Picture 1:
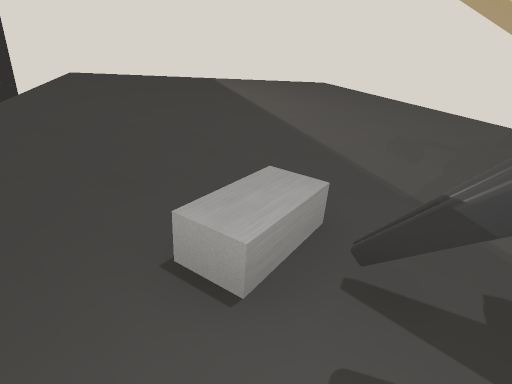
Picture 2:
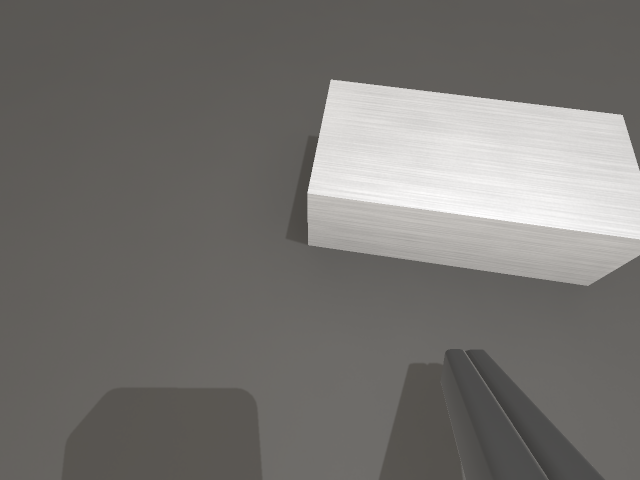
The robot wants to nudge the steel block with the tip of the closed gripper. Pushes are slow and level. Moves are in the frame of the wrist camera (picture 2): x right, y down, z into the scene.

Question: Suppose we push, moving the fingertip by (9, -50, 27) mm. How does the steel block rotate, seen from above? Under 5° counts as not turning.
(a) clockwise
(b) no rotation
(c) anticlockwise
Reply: b

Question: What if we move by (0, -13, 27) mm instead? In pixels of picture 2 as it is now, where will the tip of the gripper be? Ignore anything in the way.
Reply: (434, 303)

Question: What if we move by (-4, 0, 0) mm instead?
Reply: (448, 364)
